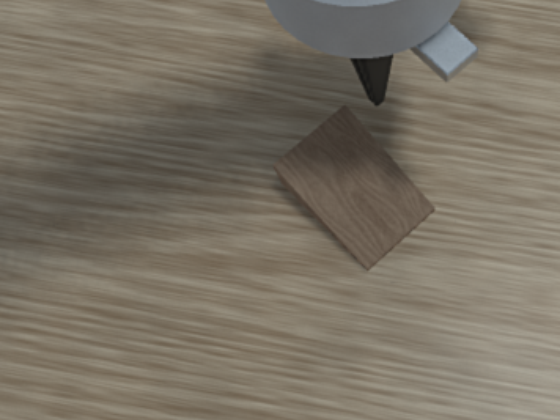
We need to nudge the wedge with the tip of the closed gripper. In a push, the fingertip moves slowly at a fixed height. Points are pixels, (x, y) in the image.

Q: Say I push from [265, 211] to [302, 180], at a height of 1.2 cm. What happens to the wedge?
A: It slides, and turns clockwise by about 10° (seen from above).
